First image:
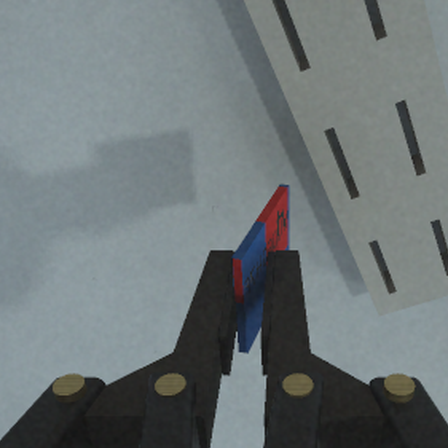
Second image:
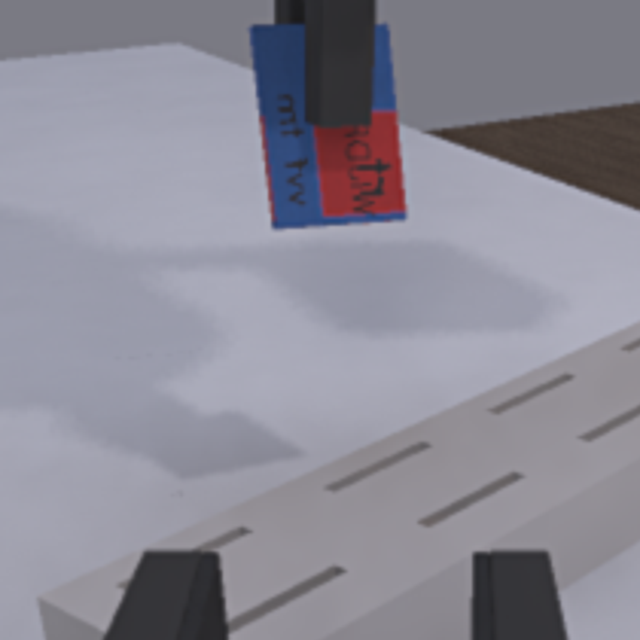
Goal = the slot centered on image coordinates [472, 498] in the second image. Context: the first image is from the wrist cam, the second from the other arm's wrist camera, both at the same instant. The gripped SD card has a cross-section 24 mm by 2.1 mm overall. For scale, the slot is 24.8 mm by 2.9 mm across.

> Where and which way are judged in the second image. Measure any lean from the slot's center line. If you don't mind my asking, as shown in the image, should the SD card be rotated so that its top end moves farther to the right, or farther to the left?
Its top end should move 3.3° farther to the right.

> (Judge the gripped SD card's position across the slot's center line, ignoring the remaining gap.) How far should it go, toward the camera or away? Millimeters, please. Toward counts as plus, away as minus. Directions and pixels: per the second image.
+32 mm

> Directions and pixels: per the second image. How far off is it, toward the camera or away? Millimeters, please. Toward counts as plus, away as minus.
-32 mm

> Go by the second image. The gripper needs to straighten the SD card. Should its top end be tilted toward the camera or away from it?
toward

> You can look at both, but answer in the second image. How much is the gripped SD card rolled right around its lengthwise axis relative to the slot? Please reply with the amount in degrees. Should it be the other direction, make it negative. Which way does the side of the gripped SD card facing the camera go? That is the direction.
-21.8

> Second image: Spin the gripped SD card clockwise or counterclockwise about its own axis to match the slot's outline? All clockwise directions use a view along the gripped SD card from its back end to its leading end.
counterclockwise

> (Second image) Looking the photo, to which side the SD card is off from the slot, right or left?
Left
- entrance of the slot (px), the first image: [411, 139]
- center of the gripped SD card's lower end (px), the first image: [285, 229]
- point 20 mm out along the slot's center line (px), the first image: [425, 174]
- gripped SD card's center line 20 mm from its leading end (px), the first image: [259, 274]
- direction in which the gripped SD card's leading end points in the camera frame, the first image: [0.26, -0.56, 0.79]
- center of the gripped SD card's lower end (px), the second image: [341, 225]
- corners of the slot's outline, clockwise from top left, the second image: [415, 522], [513, 471], [526, 475], [429, 527]
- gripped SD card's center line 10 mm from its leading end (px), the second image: [334, 163]
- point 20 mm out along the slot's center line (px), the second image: [470, 383]
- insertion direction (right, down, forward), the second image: [0.02, 0.87, 0.50]
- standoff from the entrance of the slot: 37 mm
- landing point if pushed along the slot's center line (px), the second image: [354, 427]
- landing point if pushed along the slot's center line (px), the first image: [282, 156]

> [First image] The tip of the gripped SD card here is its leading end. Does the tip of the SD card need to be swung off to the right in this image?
No.
